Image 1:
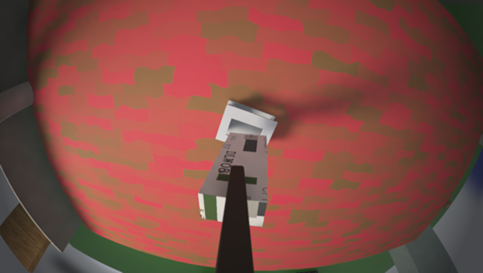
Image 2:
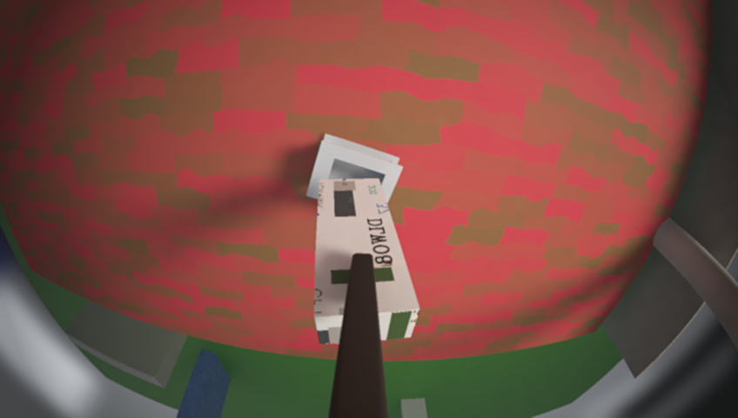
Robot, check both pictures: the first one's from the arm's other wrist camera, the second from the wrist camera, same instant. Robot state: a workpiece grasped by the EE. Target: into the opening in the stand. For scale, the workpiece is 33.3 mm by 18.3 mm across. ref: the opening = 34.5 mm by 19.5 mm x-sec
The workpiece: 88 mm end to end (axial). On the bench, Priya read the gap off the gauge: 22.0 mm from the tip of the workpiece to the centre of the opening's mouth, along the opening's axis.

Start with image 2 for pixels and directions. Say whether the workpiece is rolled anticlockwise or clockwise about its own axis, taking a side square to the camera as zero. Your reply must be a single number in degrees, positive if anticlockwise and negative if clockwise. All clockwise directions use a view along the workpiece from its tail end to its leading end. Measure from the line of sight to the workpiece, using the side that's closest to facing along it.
-6
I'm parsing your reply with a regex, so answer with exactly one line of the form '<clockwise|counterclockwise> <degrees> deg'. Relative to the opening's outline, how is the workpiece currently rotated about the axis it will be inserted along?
counterclockwise 17 deg
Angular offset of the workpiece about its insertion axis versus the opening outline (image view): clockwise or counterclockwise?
counterclockwise
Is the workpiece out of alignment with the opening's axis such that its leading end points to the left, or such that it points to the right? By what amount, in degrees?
6° left
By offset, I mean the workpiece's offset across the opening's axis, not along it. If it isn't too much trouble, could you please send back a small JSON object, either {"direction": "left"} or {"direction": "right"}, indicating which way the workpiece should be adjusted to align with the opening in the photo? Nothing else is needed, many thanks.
{"direction": "right"}
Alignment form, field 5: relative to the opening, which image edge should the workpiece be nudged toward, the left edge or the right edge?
Right edge
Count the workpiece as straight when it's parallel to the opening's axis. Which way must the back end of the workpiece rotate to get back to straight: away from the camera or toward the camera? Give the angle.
Toward the camera, 5°
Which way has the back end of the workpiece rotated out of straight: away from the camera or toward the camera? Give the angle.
Away from the camera, 5°
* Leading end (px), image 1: (247, 143)
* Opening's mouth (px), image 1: (244, 132)
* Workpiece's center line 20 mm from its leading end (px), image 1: (245, 152)
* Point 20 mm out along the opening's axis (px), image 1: (244, 140)
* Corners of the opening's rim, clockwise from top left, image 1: (231, 118), (263, 129), (256, 144), (225, 134)
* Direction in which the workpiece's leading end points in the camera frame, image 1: [0.12, -0.36, 0.93]
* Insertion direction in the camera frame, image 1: [0.03, -0.44, 0.90]
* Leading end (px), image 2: (349, 192)
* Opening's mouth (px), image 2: (355, 179)
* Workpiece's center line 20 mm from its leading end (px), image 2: (351, 212)
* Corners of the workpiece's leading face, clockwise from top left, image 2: (319, 179), (378, 178), (376, 205), (320, 206)
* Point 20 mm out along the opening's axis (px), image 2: (355, 193)
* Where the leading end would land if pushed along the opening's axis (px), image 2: (350, 178)
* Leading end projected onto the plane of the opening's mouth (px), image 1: (247, 133)
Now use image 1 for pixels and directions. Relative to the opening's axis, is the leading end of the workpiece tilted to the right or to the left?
Right
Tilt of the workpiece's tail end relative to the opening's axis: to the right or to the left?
Left
